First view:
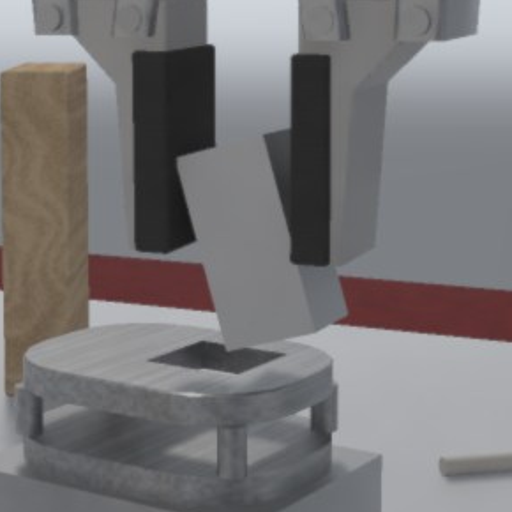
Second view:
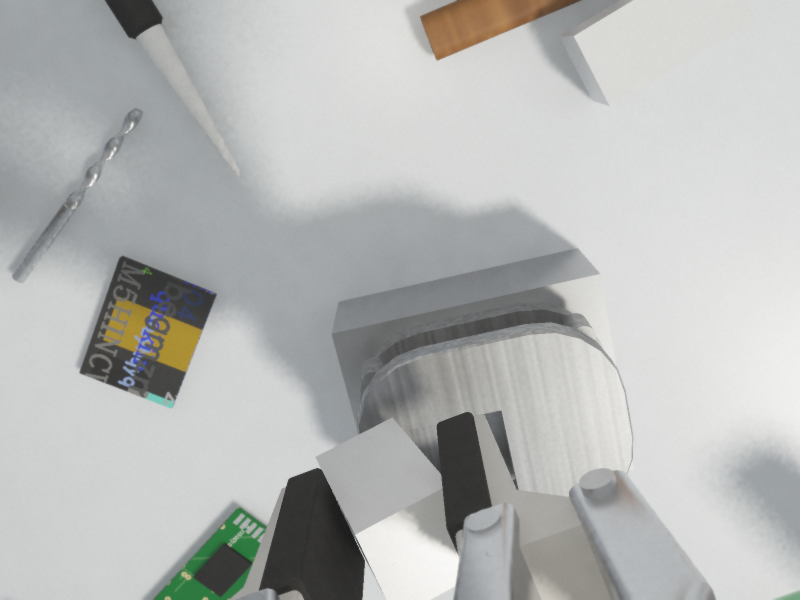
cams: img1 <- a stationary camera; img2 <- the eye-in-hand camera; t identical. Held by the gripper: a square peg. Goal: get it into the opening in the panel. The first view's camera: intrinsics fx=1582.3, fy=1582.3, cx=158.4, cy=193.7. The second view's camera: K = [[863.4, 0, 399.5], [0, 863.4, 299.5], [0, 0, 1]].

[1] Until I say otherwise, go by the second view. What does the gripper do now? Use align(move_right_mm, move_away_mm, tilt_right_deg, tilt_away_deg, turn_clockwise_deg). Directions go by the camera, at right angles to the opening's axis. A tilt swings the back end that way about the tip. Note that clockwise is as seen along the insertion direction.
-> align(18.6, 2.7, -16, 5, 9)
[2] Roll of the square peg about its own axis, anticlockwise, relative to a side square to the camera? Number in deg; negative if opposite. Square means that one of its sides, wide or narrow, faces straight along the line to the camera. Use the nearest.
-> -8
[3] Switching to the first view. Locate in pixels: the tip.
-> [288, 332]
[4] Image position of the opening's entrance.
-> [217, 357]
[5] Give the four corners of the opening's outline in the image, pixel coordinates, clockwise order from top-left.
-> [145, 360], [202, 340], [288, 354], [234, 376]
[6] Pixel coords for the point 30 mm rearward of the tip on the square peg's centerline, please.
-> [242, 160]
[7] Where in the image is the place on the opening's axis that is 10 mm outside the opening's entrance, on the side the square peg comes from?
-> [217, 302]
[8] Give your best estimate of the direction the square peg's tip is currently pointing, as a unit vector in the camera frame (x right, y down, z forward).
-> [0.26, 0.97, 0.00]
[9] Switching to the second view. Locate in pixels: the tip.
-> [370, 472]
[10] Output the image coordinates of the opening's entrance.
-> [465, 461]
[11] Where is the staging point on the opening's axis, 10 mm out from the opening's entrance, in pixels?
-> [469, 485]
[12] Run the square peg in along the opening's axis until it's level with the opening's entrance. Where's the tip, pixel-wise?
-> [371, 453]
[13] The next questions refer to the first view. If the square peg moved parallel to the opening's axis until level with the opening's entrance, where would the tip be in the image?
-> [287, 379]
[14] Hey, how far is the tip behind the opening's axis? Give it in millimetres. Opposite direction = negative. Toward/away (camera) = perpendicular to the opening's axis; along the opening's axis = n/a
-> -14
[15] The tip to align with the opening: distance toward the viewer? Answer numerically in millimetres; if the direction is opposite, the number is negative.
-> -14
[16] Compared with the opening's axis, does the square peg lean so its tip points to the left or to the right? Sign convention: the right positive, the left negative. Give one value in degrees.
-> +15
